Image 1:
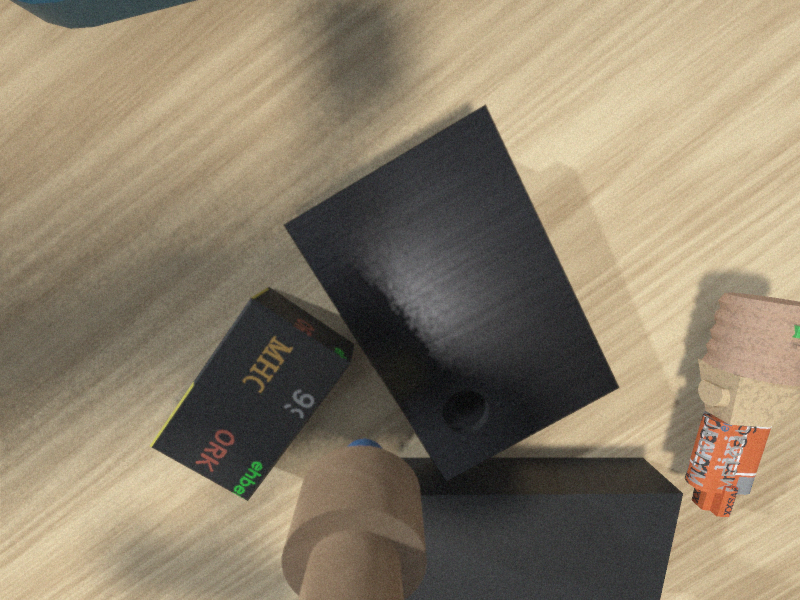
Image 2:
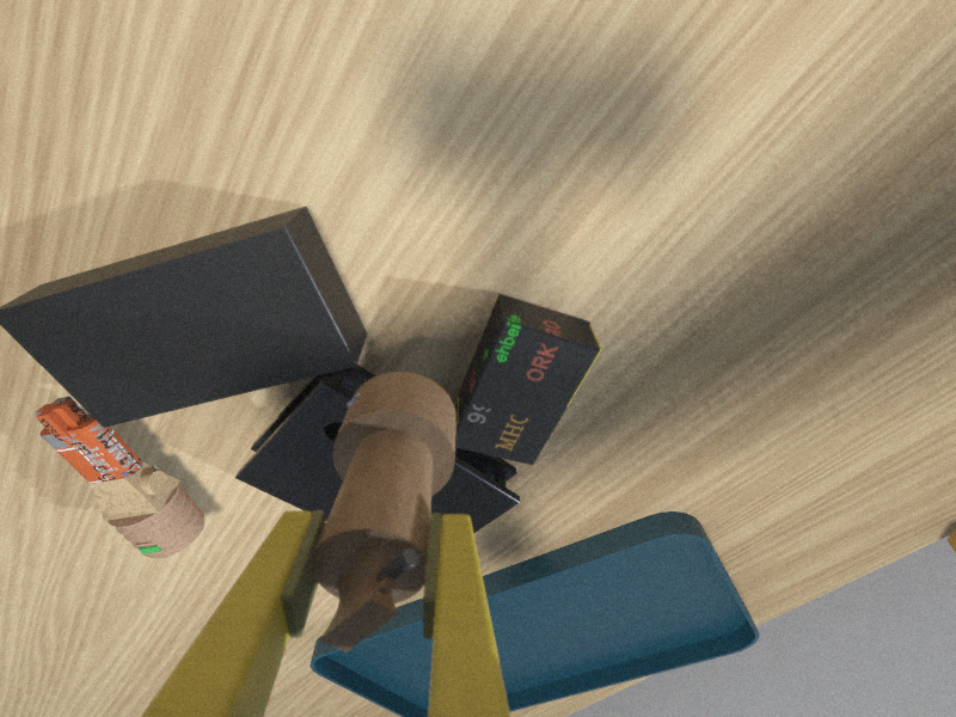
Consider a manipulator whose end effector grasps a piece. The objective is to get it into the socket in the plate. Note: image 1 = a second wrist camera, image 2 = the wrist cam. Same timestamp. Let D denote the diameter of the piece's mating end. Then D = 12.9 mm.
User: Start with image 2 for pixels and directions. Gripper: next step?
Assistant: Tilt the piece's back end 2 deg to the right and 6 deg away from the viewer, pivoting on its tip. Shift the piece 18.7 mm to the left and 29.0 mm away from the viewer. Then slide it straight in.
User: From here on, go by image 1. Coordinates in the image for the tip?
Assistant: (364, 455)
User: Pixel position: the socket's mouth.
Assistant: (465, 412)
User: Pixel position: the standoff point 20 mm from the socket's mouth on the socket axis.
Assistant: (483, 450)
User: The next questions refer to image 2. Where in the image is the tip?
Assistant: (408, 390)
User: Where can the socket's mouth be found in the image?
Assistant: (341, 437)
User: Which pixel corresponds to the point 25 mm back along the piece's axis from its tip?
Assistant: (399, 436)
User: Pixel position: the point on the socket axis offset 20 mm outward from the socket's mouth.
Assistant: (328, 479)
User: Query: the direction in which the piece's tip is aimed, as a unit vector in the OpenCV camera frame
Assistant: [-0.02, -0.47, 0.88]
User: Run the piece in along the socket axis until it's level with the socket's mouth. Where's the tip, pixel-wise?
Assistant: (409, 388)
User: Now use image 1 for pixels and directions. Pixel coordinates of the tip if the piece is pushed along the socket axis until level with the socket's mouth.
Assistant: (364, 453)
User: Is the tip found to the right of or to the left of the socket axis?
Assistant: left
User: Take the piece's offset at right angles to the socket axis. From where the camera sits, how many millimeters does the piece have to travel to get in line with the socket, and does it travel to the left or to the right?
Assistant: 33.6 mm, to the right
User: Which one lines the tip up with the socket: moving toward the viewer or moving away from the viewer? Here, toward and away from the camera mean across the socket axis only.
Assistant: toward
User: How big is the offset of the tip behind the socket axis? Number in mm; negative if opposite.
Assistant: +7.7
